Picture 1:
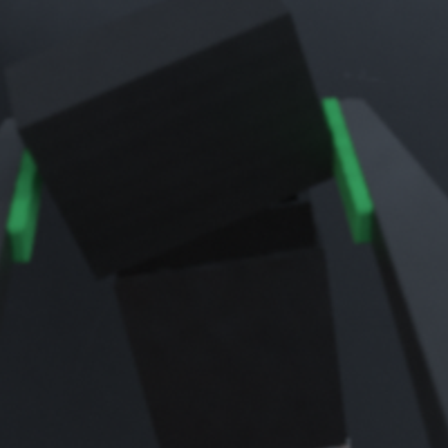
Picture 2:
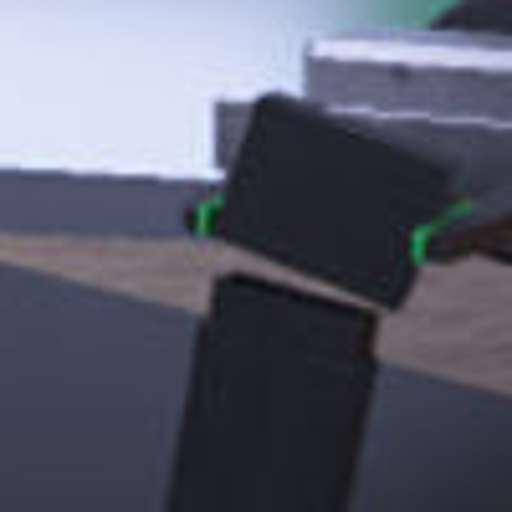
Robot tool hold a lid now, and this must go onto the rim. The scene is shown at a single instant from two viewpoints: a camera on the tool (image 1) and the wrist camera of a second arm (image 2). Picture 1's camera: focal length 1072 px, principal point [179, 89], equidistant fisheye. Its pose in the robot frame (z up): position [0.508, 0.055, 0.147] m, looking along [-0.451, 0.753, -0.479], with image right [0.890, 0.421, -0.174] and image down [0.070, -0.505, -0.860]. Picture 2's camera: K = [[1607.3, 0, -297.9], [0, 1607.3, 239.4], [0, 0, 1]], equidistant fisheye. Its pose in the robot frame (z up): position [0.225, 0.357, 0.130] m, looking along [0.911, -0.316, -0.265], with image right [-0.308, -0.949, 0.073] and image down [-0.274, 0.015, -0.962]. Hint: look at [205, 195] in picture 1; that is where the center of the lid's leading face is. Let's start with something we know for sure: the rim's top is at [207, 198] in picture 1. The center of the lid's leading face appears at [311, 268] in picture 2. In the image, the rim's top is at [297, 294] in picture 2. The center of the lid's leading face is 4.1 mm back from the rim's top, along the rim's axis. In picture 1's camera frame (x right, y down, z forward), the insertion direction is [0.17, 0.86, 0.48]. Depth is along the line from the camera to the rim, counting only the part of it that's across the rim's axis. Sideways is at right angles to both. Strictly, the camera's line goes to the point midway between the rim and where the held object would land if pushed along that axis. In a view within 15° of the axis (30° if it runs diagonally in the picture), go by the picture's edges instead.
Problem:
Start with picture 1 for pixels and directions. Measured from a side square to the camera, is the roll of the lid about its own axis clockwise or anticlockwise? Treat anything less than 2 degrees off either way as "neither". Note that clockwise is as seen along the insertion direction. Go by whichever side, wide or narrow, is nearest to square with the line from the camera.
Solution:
neither
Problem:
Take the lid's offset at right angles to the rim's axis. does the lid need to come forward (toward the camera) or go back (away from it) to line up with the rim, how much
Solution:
back, 5.1 mm
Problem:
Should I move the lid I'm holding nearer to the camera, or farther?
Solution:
I should move it farther.
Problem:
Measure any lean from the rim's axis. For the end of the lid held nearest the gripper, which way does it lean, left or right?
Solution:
left
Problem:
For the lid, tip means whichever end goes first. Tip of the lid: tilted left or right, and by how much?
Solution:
Right by 9.3°
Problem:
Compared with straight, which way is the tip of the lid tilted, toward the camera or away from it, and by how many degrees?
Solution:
Away from the camera, 3.7°
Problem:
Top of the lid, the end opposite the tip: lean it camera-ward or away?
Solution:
Away
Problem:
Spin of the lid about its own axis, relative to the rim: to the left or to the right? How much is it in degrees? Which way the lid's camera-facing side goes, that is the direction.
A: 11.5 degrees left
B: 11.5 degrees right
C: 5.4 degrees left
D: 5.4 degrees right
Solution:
B
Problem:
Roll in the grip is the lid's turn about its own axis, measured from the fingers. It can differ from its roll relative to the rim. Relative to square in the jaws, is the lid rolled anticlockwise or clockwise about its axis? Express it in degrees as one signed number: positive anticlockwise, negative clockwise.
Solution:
12.6
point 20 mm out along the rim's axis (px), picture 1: [184, 83]
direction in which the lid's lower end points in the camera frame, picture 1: [0.32, 0.79, 0.53]
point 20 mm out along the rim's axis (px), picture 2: [315, 186]
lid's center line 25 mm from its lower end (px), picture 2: [356, 139]
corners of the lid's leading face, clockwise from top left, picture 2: [209, 237], [231, 225], [409, 298], [396, 314]
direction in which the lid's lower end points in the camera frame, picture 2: [-0.23, 0.92, 0.31]
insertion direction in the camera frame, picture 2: [-0.07, 0.96, 0.26]
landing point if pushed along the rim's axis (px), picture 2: [307, 289]
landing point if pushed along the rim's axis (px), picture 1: [210, 218]
